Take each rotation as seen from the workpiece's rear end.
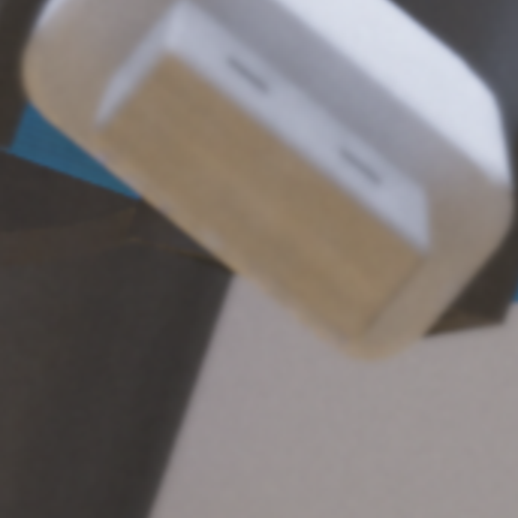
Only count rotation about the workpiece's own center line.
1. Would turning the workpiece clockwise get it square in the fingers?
yes
